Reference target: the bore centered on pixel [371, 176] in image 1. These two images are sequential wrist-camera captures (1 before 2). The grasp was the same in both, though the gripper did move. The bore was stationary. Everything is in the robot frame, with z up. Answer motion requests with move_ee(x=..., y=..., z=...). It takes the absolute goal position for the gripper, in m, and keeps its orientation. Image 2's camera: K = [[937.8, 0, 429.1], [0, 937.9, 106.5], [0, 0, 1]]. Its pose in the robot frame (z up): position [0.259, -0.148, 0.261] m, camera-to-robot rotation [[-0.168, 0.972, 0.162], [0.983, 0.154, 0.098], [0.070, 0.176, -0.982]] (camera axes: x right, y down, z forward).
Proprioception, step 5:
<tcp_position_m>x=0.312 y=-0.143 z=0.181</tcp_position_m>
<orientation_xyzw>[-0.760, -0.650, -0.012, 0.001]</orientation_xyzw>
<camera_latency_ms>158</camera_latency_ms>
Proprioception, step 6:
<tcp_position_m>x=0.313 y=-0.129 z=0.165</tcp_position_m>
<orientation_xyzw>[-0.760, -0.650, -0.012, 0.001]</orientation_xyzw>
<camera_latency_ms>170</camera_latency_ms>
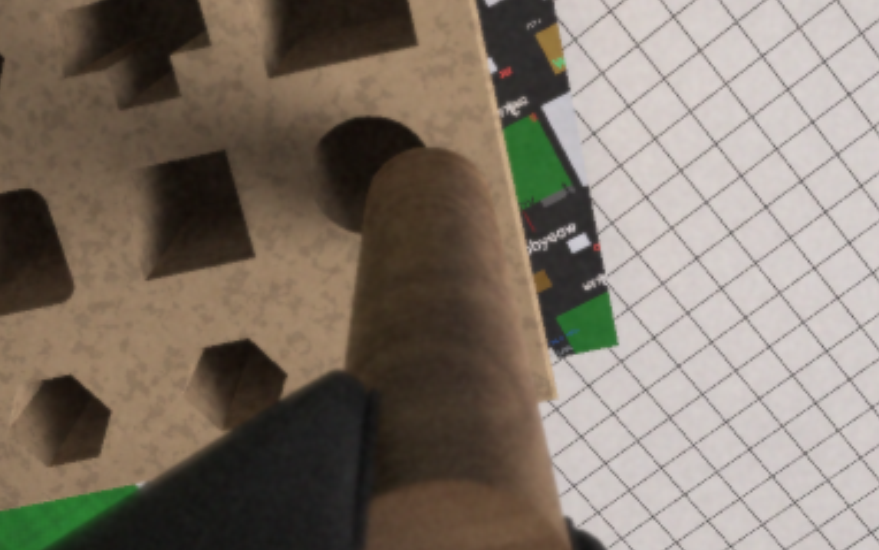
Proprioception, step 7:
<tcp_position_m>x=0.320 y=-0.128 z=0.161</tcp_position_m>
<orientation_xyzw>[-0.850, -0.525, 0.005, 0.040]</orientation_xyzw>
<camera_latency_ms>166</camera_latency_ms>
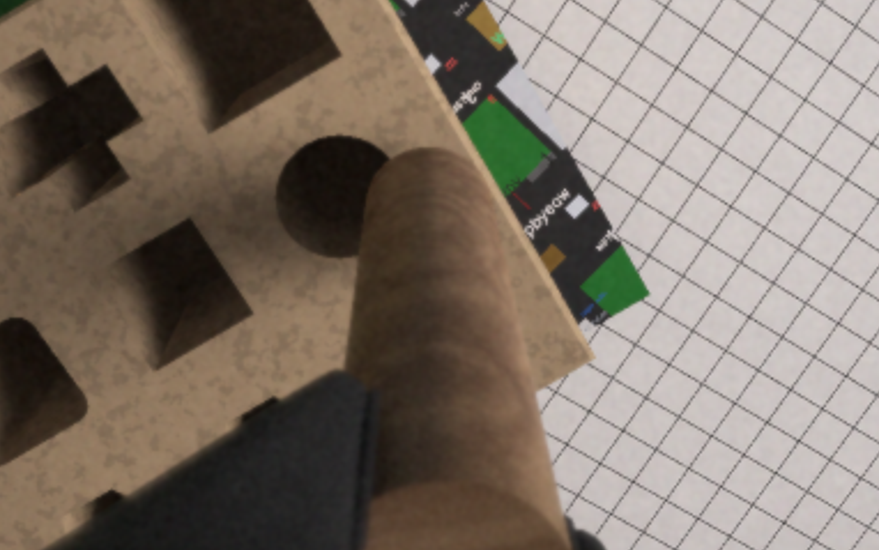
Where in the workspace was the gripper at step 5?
x=0.312 y=-0.143 z=0.181

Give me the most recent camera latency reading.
166 ms
